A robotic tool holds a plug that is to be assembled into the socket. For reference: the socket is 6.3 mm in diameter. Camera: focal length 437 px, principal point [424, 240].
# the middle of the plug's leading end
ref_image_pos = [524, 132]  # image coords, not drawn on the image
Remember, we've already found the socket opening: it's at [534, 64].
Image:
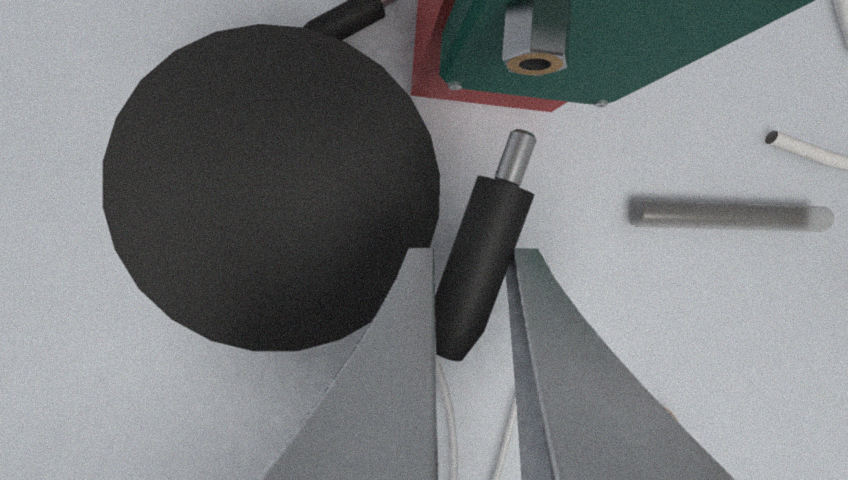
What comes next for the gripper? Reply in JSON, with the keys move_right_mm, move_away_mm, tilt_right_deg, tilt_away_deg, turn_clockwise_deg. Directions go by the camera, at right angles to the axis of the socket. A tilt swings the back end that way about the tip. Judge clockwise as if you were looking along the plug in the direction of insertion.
{"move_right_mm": 0.9, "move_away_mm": -0.1, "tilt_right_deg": 15, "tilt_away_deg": -1, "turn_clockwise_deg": 0}
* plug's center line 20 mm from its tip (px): [490, 228]
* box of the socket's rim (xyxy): [518, 58, 551, 70]
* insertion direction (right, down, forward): [0.08, -1.00, -0.02]
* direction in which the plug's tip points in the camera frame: [0.33, -0.94, -0.09]
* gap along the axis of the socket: 13.3 mm
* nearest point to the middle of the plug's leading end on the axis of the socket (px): [529, 132]
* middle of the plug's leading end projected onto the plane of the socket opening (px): [530, 64]
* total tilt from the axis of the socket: 15 degrees
